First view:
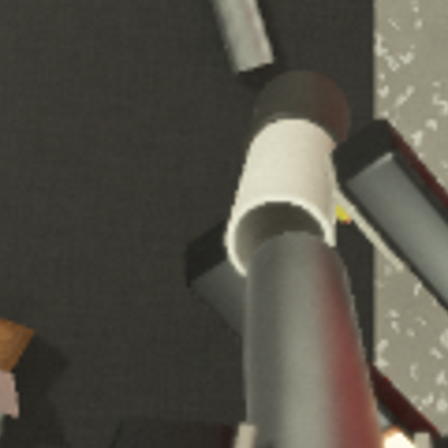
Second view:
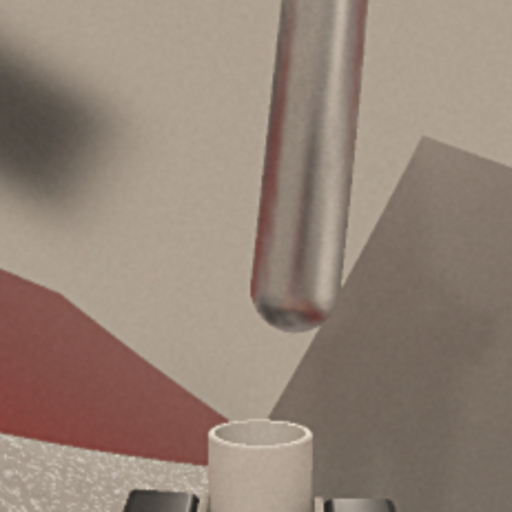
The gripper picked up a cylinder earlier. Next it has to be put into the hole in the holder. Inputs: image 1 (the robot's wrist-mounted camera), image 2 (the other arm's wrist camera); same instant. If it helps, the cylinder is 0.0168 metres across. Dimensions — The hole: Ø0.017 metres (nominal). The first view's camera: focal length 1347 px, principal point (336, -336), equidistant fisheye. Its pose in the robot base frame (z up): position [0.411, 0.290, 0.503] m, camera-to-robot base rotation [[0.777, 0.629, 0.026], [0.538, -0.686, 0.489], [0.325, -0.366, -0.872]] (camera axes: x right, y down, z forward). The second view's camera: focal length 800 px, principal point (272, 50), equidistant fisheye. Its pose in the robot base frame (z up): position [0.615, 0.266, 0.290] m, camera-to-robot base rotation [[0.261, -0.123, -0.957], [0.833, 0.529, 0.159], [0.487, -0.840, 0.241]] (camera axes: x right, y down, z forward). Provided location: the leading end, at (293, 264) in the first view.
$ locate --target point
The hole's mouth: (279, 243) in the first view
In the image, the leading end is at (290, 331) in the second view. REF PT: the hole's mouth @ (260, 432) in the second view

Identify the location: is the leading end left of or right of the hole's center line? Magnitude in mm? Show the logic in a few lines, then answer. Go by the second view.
Leading end at (290, 331), hole at (260, 432)
Gap along the axis ≈ 19.6 mm
Pushed straight in, it lands at (289, 431)
Its miss has a component of 29.6 px right
Scale that way ≈ 5.36 px/mm
Offset = 29.6 / 5.36 = 5.5 mm
=> Right, 5.5 mm
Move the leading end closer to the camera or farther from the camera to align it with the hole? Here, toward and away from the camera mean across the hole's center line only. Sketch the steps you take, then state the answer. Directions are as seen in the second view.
The second view: leading end at (290, 331), hole at (260, 432)
The first view: leading end at (293, 264), hole at (279, 243)
Let g be the gap along the axis, d the offset away from the second view's camera, and s the offset to the right in the second view
s ≈ 5.5 mm
In the second view it looks 19.1 mm out along the axis: 0.96 g + 0.28 d - 0.01 s = 19.1
In the first view it looks 3.3 mm out along the axis: 0.4 g - 0.65 d - 0.65 s = 3.3
Solving: g = 19.5 mm, d = 1.4 mm
=> Closer
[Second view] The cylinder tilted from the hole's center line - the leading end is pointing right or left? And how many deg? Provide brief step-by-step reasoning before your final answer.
Leading end at (290, 331)
50 mm back along its center line: (318, 67)
If it were straight, that would be at (291, 66)
The difference has a component of 26.4 px right
At about 5.28 px/mm, that's 26.4 / 5.28 = 5.0 mm
Its back end leans asin(5.0 / 50) = 6° that way, so its leading end points left
=> Left, 6°
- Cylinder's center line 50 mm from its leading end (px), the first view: (309, 399)
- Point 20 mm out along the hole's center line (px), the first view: (271, 288)
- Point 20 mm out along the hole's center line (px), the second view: (260, 330)
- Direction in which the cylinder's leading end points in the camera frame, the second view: [-0.11, 0.98, -0.17]
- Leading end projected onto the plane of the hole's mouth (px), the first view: (299, 222)
